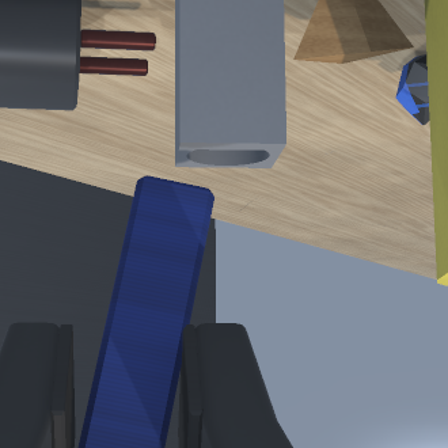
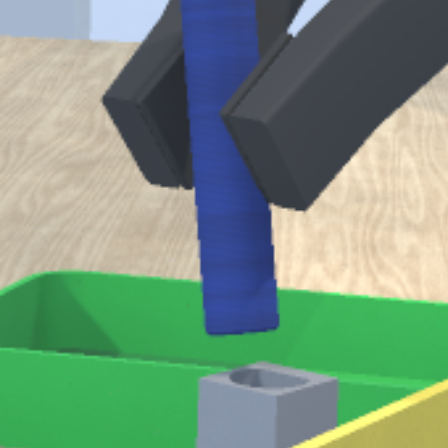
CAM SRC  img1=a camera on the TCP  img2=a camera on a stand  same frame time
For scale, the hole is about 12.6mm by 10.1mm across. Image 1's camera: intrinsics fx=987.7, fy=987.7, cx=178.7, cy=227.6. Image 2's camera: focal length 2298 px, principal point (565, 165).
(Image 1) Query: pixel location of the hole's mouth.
(228, 156)
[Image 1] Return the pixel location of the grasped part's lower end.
(176, 187)
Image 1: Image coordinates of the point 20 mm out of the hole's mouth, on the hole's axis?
(229, 287)
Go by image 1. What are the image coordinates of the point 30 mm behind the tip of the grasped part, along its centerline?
(134, 388)
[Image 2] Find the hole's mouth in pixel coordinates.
(269, 378)
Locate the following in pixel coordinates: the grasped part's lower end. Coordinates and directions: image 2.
(242, 332)
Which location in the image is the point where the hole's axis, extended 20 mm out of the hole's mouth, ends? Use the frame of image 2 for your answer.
(274, 252)
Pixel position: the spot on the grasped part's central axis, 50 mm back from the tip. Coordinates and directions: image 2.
(219, 18)
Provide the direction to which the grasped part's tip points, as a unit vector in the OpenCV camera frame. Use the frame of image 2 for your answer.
[0.08, 1.00, -0.01]
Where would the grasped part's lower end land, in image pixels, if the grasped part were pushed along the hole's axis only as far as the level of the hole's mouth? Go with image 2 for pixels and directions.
(241, 366)
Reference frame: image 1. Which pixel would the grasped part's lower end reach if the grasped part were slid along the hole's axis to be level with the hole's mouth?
(176, 150)
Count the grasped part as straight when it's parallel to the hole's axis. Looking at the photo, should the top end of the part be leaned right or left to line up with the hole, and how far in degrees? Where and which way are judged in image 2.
Right, 7°
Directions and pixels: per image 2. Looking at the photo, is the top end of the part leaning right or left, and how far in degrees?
Left, 7°
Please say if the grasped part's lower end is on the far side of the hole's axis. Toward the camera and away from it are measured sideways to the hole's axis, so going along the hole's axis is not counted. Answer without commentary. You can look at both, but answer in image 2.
yes
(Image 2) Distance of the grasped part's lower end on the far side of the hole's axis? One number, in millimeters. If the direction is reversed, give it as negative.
7.3
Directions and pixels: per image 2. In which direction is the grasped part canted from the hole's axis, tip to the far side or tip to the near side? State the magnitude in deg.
near side, 10 deg
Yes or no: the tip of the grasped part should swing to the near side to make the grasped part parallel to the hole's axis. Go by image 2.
no
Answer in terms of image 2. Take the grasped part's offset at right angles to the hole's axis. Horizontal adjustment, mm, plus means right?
4.4 mm
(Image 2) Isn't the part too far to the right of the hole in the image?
No
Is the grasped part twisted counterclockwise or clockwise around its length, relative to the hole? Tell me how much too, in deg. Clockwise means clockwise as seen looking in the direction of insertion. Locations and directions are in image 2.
0 deg
